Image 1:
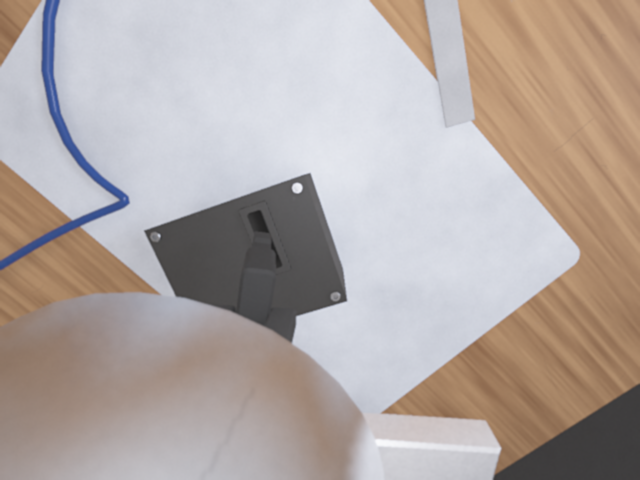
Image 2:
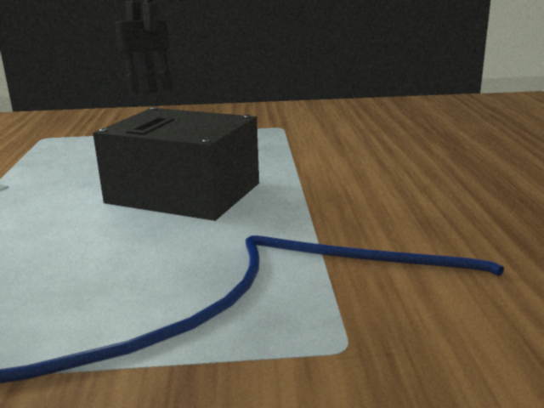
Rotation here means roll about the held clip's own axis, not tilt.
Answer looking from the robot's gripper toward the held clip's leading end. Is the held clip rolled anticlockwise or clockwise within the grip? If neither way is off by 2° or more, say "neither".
clockwise
